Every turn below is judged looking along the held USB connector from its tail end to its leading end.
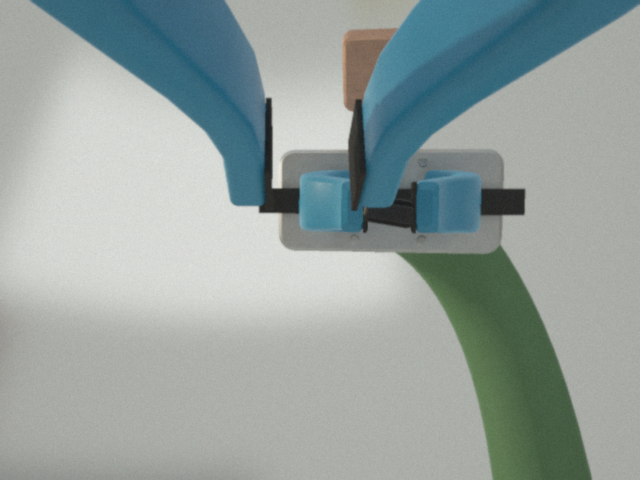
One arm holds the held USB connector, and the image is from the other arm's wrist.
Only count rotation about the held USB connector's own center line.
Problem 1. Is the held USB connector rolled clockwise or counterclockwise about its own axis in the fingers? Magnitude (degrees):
counterclockwise, 9.0°
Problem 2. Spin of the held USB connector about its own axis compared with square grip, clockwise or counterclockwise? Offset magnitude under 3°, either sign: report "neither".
counterclockwise
